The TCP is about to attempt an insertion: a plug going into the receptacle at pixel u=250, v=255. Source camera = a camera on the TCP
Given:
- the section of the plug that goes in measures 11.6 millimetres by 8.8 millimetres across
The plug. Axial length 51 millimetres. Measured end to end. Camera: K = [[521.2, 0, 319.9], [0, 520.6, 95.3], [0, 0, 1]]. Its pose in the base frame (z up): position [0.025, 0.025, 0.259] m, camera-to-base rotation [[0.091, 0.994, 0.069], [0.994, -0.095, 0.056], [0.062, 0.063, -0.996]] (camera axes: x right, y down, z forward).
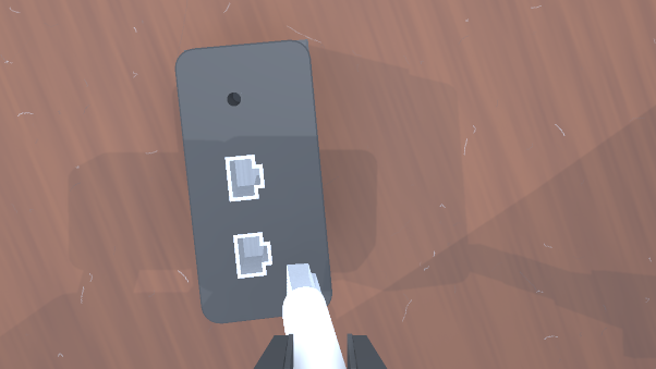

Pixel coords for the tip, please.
[297, 281]
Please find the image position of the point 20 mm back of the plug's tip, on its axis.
[306, 319]
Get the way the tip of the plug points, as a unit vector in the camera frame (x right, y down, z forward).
[-0.16, -0.16, 0.97]
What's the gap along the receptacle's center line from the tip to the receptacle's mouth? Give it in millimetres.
10.8 mm
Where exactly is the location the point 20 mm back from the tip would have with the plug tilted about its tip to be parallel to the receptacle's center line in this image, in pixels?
[298, 312]
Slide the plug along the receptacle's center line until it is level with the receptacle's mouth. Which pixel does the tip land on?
[296, 267]
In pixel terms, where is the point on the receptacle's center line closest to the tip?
[247, 268]
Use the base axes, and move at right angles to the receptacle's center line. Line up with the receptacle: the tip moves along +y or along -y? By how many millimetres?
14.5 mm -y
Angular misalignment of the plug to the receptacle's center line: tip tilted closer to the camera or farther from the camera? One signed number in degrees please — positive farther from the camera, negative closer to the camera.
-5
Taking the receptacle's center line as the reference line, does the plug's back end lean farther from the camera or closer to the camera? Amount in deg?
5° farther
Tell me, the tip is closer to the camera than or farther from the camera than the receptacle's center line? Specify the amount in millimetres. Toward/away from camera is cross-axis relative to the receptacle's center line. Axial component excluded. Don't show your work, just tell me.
3.3 mm farther
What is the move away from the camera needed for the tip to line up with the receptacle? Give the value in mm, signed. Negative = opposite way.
-3.3
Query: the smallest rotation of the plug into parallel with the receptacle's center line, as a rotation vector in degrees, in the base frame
[5, -6, 0]
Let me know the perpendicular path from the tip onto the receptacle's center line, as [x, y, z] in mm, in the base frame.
[-5.7, -14.5, 0.0]
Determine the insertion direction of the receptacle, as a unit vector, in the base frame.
[0.00, 0.00, -1.00]
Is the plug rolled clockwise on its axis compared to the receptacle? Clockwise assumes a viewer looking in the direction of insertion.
Yes
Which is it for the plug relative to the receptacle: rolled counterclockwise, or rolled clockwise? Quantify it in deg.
5° clockwise
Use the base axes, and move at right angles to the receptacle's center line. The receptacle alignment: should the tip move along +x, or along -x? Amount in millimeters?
5.7 mm -x
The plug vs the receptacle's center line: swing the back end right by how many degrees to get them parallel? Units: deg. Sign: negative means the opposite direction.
-6
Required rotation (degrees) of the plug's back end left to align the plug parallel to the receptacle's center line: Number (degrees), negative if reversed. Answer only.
6
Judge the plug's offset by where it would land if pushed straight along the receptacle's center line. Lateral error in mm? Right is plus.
15.3 mm
